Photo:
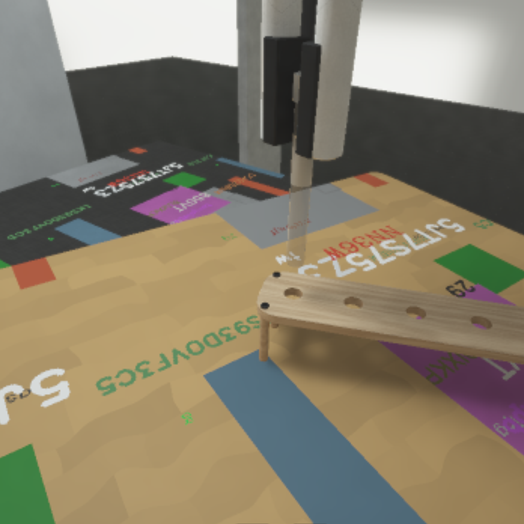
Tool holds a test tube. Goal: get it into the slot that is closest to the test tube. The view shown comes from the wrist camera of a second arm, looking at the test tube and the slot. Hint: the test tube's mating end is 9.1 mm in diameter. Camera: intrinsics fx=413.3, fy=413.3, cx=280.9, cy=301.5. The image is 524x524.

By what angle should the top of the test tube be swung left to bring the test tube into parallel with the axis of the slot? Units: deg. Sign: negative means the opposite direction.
0
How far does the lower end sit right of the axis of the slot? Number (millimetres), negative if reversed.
-0.2
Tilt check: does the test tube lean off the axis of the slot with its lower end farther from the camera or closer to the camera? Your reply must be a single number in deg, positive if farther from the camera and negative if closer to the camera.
0
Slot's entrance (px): (293, 293)
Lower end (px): (295, 262)
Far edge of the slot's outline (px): (293, 287)
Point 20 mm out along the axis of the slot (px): (295, 261)
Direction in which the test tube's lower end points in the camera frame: [-0.04, 0.79, 0.61]
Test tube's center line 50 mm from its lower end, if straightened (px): (302, 163)
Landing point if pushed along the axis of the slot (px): (292, 293)
